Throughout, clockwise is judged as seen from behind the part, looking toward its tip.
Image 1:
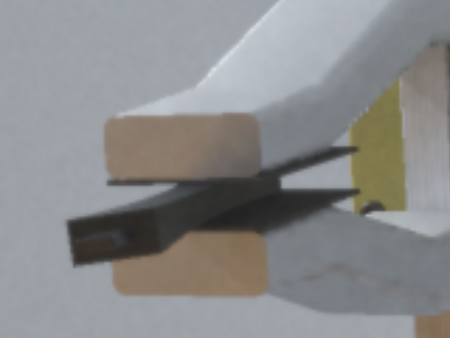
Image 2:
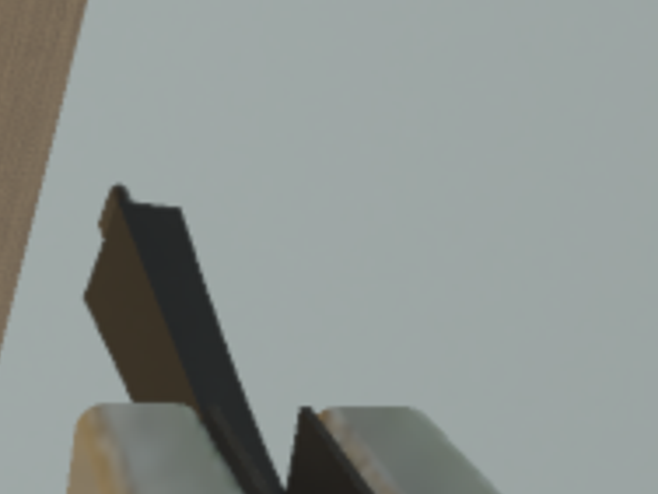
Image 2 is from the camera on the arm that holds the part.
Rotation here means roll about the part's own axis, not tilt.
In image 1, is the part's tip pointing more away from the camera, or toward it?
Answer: toward

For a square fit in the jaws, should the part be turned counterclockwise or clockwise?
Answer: counterclockwise

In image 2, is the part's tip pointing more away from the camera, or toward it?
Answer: away
